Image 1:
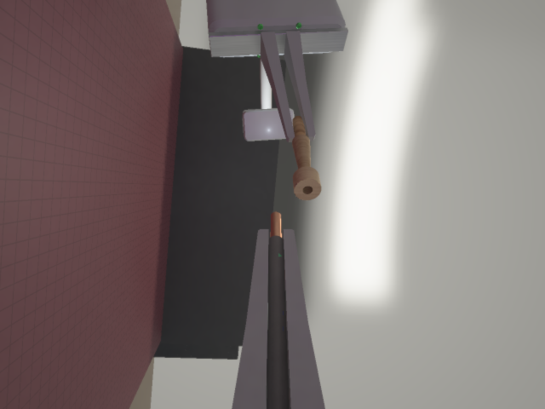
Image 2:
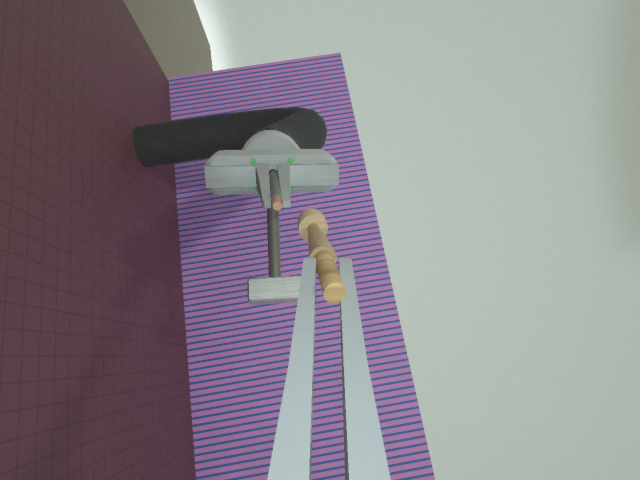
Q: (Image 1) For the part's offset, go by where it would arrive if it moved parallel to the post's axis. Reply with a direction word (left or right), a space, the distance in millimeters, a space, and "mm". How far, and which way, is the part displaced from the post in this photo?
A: right 19.6 mm

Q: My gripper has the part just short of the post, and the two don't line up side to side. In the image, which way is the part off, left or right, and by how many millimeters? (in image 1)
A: Right, 19.6 mm

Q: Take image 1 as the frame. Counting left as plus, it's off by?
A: -19.6 mm

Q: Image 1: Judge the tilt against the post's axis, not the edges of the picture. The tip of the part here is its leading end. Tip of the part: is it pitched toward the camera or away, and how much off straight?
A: Away, 2°

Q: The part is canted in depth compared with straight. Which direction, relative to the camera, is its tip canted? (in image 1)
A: Away from the camera

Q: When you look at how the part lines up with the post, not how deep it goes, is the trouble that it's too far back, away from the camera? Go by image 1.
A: No

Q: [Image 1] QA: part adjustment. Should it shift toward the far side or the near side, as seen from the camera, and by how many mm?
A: Far side, 4.3 mm
